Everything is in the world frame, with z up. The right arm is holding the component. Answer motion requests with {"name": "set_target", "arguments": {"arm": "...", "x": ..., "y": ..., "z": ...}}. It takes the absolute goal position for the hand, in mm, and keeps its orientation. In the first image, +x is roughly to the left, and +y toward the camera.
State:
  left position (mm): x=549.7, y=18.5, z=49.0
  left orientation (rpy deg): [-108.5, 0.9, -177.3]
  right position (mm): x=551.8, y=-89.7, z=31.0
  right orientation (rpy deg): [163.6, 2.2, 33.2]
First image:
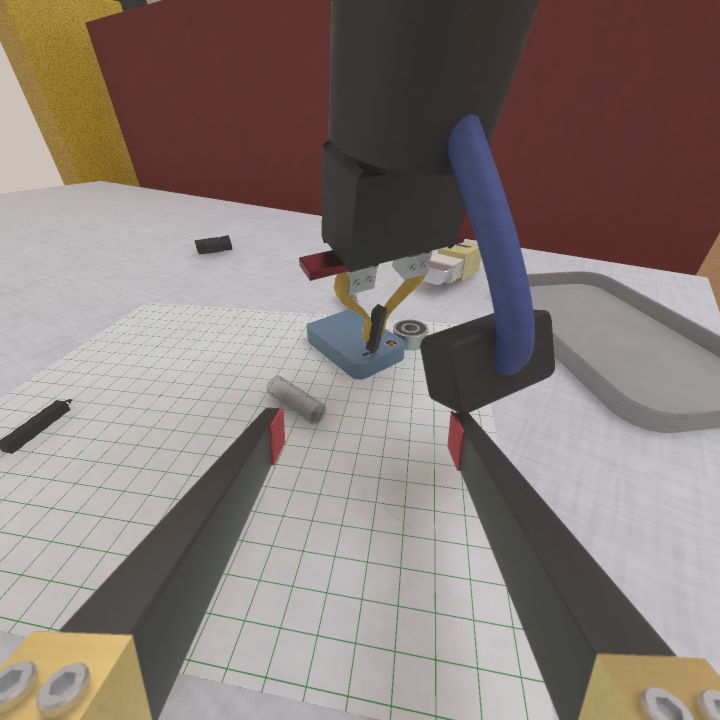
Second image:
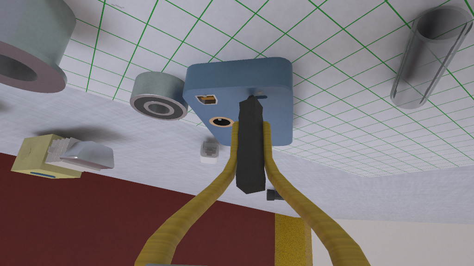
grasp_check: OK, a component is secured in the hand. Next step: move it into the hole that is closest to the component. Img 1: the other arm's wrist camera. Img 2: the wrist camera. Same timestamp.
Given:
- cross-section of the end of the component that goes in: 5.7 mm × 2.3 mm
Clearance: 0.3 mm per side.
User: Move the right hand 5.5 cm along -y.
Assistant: {"name": "set_target", "arguments": {"arm": "right", "x": 551.8, "y": -144.7, "z": 31.0}}
